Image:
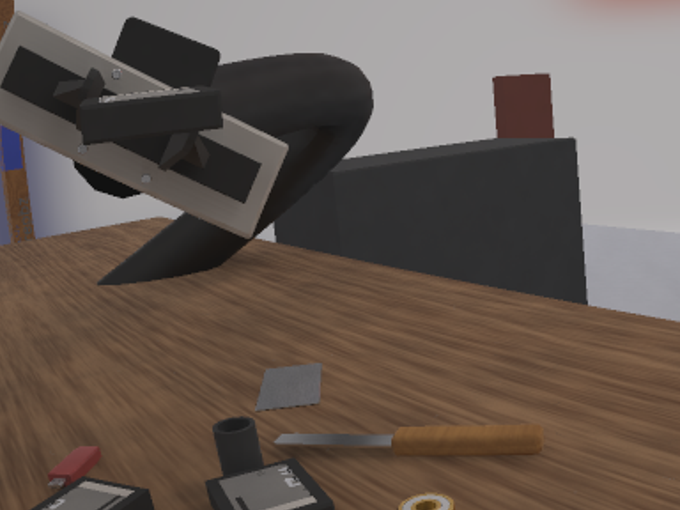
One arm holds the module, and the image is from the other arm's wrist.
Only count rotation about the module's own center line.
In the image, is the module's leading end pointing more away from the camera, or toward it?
Toward

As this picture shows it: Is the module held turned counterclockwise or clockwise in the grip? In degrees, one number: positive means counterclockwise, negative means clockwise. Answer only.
31

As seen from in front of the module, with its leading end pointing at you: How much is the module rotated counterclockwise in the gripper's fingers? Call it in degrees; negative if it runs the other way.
31
